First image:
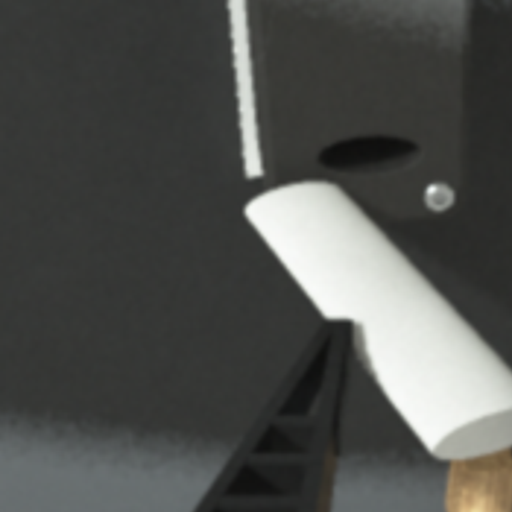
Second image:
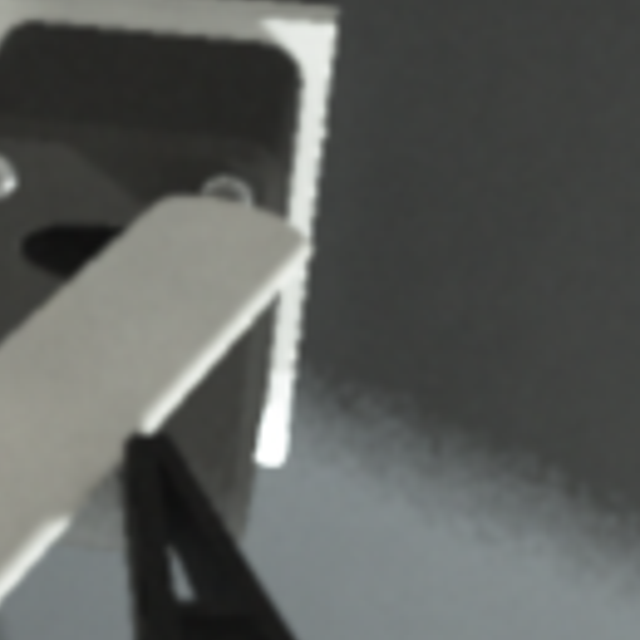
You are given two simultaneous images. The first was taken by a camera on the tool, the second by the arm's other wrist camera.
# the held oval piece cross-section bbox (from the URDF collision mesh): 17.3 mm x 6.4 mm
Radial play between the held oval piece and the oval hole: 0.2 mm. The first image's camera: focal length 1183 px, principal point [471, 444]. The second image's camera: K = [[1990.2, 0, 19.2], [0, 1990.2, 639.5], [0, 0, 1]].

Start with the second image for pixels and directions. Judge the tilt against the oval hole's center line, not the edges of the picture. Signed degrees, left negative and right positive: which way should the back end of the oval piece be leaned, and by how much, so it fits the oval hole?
+15.8°
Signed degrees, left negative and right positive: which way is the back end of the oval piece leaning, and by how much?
-15.8°
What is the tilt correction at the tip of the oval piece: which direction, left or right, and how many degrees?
Left, 15.8°
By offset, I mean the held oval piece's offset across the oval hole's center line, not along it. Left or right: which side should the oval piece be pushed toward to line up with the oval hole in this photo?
left
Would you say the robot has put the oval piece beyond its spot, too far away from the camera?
No
